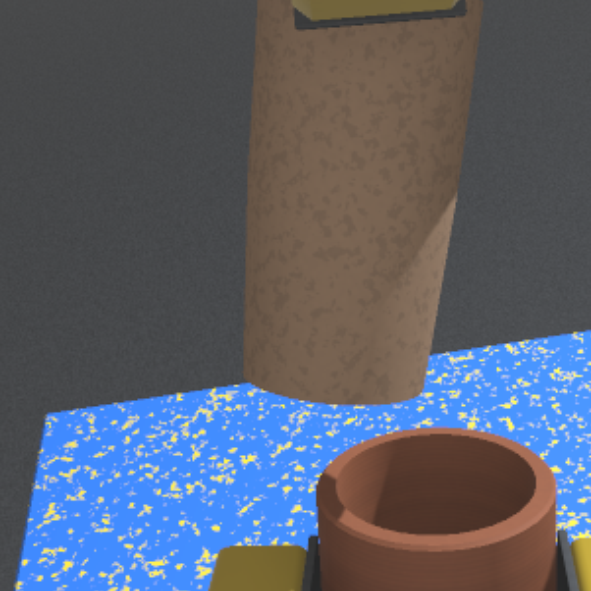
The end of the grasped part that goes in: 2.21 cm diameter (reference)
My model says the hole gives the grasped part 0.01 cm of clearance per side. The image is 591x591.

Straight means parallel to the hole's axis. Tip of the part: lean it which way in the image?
Right

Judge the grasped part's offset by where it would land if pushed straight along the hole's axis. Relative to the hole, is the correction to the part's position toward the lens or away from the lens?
Away from the lens

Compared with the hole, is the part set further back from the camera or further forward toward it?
Further forward

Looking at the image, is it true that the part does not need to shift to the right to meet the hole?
No

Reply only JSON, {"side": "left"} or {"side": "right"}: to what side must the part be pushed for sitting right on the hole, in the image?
{"side": "right"}

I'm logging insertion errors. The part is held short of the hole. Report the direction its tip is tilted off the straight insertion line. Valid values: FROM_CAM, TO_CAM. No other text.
TO_CAM

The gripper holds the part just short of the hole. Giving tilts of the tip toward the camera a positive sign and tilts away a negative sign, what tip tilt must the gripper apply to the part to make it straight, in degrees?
-9°
